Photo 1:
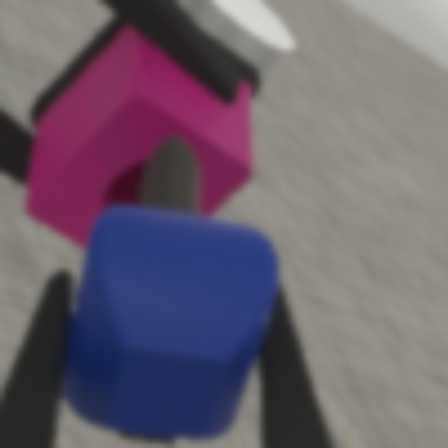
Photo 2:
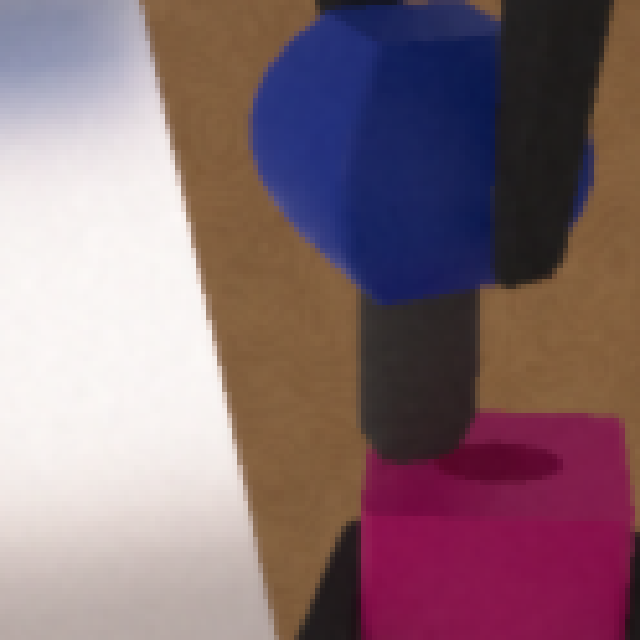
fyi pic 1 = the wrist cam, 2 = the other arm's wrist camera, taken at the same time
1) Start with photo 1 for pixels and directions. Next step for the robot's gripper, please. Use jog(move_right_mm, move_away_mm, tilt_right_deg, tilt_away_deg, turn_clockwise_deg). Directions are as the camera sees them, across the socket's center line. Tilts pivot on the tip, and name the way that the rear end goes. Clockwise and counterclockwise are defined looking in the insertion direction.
jog(-4.0, 6.4, -1, 0, 28)
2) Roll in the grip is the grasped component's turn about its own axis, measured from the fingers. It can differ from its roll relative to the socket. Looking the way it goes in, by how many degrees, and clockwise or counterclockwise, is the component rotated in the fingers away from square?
It's rotated 9° clockwise away from square.
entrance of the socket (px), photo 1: (138, 192)
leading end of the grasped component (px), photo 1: (170, 162)
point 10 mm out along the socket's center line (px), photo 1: (134, 241)
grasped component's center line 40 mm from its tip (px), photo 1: (166, 392)
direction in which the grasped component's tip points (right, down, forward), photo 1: [-0.06, -0.60, 0.80]
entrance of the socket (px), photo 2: (498, 462)
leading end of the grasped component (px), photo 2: (419, 448)
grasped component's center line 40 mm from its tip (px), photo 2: (421, 27)
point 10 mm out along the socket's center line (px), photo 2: (502, 368)
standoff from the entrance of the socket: 1.6 mm
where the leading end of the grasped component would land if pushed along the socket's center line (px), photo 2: (419, 462)
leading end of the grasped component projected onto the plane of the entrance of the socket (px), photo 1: (171, 155)
